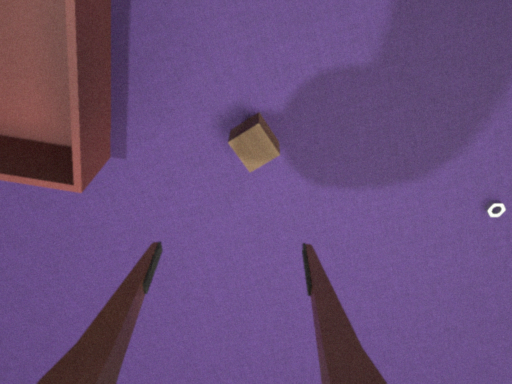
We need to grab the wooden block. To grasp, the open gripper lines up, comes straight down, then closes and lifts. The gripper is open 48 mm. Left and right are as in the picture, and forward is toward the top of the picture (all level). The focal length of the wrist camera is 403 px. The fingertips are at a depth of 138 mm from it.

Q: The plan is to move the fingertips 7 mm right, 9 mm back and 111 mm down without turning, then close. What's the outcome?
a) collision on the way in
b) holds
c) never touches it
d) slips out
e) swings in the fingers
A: b
